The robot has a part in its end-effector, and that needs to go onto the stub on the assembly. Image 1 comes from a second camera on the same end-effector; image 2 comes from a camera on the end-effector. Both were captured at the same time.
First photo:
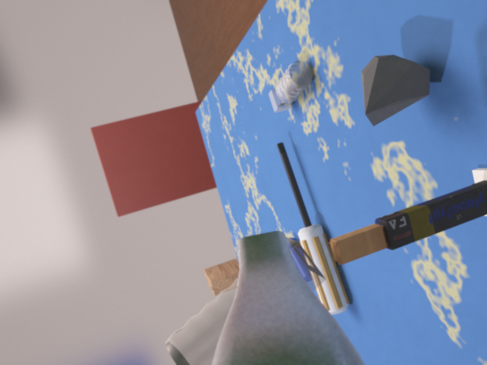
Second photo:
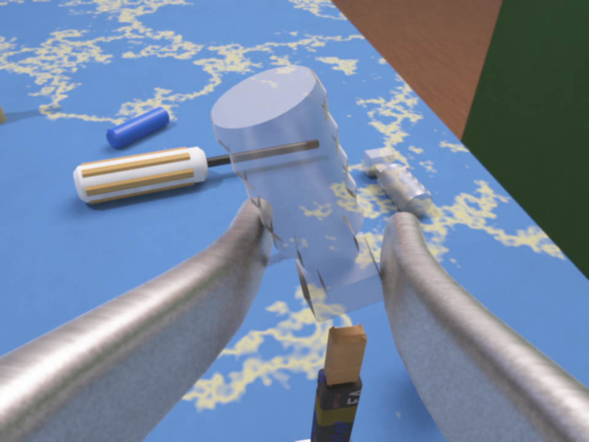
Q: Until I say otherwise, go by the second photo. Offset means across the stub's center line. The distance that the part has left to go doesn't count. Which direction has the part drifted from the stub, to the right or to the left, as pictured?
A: It has drifted to the left.
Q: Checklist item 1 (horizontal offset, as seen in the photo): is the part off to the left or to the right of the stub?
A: Left
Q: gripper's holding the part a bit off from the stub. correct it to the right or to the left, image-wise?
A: to the right
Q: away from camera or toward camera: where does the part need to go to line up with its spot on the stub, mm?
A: toward camera, 6.1 mm
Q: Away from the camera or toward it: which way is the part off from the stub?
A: away
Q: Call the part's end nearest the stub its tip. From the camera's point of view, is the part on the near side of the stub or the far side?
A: The far side.
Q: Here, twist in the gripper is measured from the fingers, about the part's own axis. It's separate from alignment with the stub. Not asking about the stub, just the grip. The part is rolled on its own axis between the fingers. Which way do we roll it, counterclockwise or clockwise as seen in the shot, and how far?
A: Clockwise, 18.0°
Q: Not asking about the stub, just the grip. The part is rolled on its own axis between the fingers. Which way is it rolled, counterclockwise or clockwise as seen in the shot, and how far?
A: Counterclockwise, 18.0°
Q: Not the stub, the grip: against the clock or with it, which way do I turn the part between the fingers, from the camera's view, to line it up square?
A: with
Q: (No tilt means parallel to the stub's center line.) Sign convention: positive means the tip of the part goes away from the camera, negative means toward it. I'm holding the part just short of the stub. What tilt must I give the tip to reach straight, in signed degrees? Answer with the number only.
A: -9.6
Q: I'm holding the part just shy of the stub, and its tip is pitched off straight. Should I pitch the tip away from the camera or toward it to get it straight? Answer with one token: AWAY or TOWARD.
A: TOWARD
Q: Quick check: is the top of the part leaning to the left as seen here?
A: Yes.
